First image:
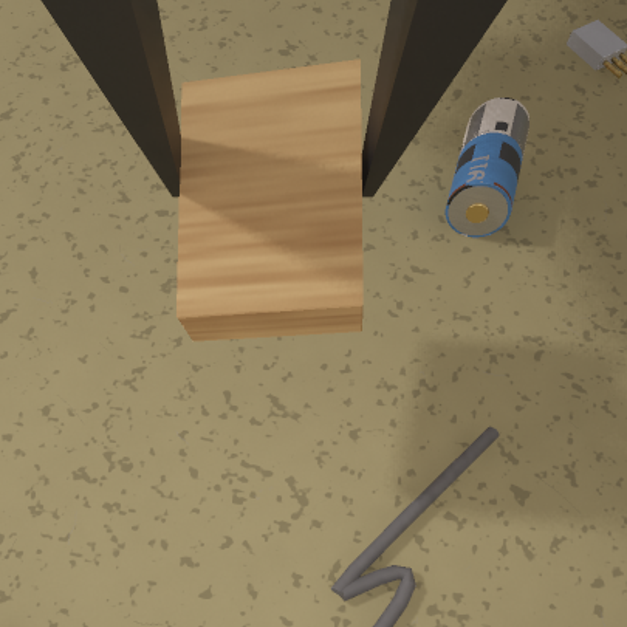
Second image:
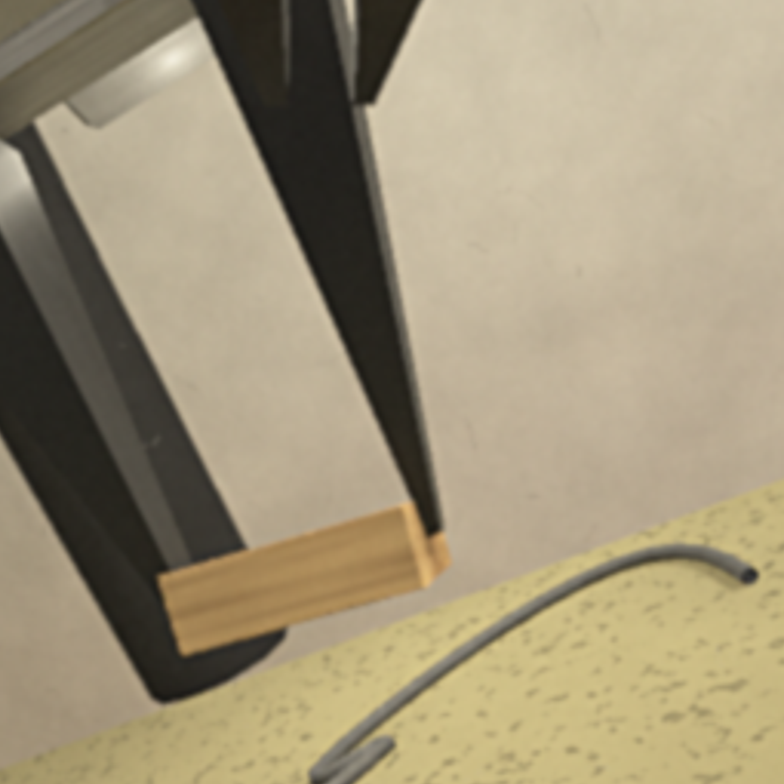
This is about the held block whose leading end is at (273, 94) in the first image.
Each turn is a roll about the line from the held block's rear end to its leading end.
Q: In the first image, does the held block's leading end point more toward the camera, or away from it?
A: Away
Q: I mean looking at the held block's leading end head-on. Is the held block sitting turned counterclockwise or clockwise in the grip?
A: Clockwise
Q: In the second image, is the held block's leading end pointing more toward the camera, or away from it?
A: Toward
